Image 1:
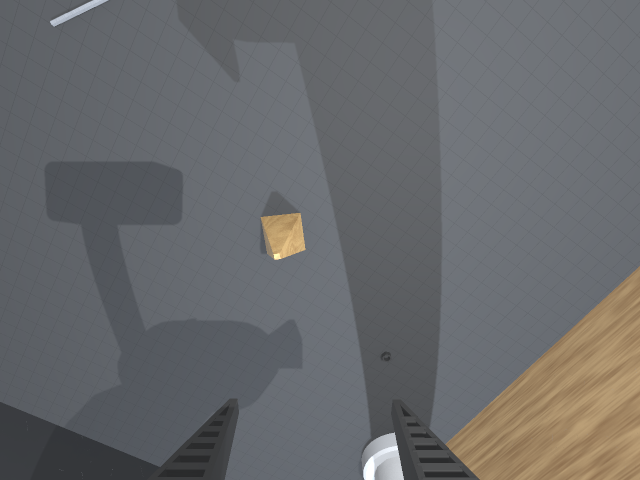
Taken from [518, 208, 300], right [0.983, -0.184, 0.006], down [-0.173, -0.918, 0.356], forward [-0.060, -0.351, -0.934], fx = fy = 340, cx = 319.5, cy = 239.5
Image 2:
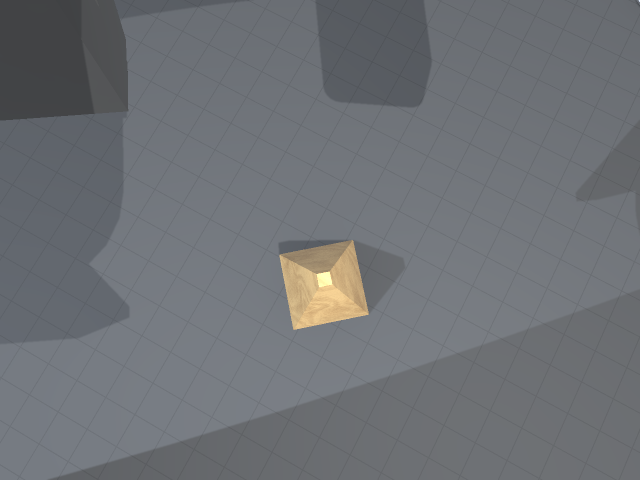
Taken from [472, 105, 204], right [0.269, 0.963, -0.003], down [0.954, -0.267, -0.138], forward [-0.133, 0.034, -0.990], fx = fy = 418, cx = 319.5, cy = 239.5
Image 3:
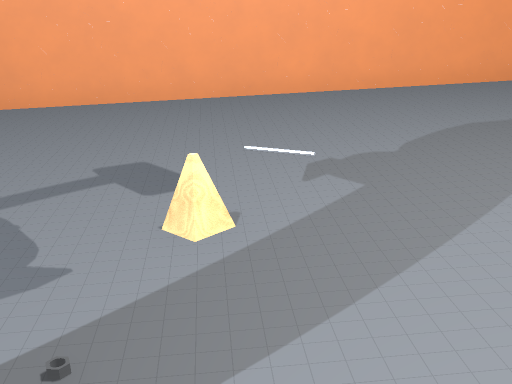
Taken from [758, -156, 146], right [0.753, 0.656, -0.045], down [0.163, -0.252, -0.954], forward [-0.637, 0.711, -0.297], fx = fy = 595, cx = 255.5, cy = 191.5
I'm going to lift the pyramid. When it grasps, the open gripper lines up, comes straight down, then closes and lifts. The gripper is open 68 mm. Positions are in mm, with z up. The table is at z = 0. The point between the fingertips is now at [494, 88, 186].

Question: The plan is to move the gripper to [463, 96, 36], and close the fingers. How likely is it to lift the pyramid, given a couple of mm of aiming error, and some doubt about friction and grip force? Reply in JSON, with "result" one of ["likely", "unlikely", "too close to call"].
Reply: {"result": "too close to call"}

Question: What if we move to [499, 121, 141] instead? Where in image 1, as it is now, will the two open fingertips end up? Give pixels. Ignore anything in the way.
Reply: [249, 289] and [377, 290]

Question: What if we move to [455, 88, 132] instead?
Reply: [194, 343] and [308, 343]

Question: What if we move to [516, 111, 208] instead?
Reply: [265, 399] and [457, 400]

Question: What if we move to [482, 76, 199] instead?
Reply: [212, 458] and [373, 458]

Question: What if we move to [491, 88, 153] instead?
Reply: [246, 357] and [374, 357]

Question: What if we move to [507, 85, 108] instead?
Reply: [285, 310] and [388, 311]
